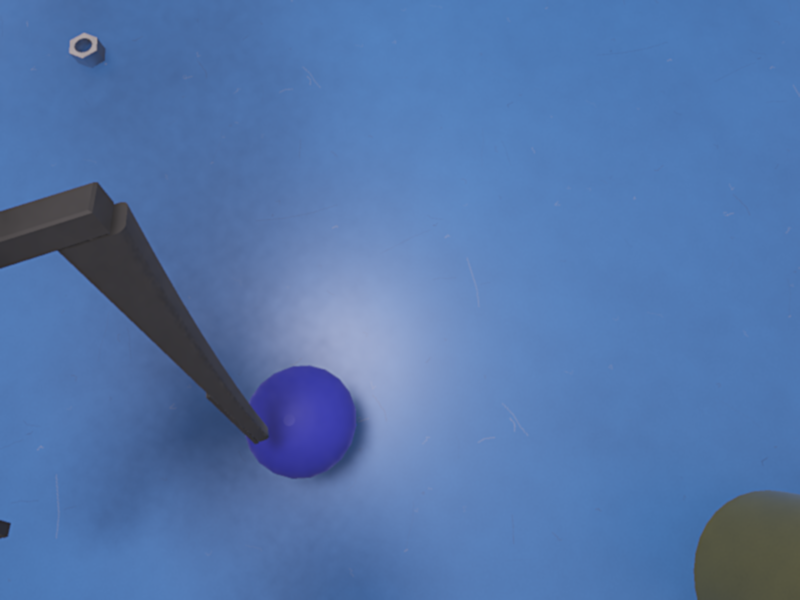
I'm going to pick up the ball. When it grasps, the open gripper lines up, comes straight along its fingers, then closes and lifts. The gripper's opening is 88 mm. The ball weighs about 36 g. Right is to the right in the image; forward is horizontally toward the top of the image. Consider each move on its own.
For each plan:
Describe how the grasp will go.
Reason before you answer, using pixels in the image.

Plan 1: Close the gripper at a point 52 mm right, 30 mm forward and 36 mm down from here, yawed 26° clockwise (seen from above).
Open fingertips: [210, 392] and [403, 413]
Their height above the table: 25 mm
Way in: clear.
The fingers overlap it by 20 mm from their tips.
Width at the pads: 46 mm
Once gripped, the pads press on it about 15° from head-on.
Weight: about 36 g
Center of mass: [301, 420]
The pads can hold that.
Answer: It's held firmly, and lifts cleanly.

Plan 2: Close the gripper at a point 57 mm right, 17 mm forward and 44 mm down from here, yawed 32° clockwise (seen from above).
Open fingertips: [227, 410] and [412, 452]
Their height above the table: 17 mm
Way in: clear.
The fingers overlap it by 32 mm from their tips.
Width at the pads: 48 mm
Once gripped, the pads press on it head-on.
Weight: about 36 g
Center of mass: [301, 420]
The pads can hold that.
Answer: It's held firmly, and lifts cleanly.

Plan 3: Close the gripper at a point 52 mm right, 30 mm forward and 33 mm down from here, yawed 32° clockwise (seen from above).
Open fingertips: [210, 380] and [402, 424]
Their height above the table: 28 mm
Way in: clear.
The fingers overlap it by 17 mm from their tips.
Width at the pads: 44 mm
Once gripped, the pads press on it about 20° from head-on.
Weight: about 36 g
Center of mass: [301, 420]
The pads can hold that.
Answer: It's held firmly, and lifts cleanly.
